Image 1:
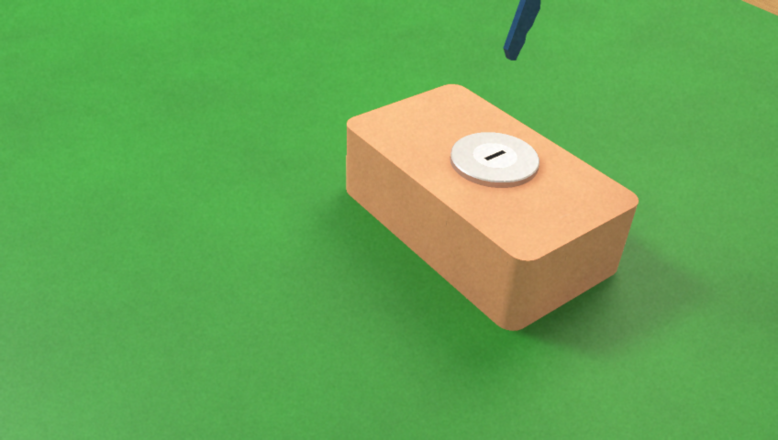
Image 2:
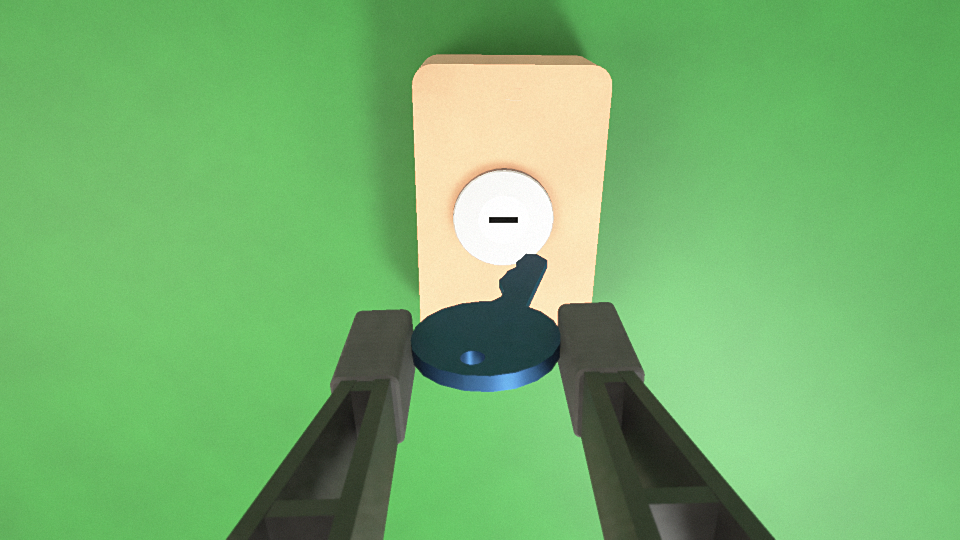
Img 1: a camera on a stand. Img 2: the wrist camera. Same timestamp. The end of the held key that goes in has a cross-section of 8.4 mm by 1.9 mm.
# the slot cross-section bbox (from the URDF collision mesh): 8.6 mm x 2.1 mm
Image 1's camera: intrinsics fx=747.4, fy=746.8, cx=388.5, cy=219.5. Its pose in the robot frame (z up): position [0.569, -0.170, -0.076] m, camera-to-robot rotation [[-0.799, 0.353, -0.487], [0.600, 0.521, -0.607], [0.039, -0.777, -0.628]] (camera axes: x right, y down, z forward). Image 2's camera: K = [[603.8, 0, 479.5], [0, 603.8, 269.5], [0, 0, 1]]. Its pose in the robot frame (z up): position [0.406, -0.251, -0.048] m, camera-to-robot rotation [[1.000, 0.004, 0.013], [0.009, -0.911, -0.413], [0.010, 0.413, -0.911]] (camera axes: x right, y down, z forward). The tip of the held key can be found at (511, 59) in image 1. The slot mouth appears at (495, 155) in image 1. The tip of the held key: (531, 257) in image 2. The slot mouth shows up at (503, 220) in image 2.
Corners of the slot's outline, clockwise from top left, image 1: (483, 158), (502, 149), (506, 152), (487, 161)
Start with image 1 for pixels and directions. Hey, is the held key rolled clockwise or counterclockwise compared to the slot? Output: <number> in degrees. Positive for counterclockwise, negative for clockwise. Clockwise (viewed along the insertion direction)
2.5
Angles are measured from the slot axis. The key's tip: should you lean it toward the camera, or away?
away
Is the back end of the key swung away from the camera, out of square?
Yes
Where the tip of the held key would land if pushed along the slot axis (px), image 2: (519, 205)
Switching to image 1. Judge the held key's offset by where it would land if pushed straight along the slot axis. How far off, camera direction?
6.4 mm too close to the camera.
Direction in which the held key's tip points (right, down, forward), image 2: [0.28, -0.39, 0.88]
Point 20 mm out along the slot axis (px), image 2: (507, 246)
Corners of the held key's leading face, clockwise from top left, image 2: (526, 253), (536, 254), (536, 261), (526, 260)
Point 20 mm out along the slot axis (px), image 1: (503, 101)
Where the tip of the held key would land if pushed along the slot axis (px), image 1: (494, 166)
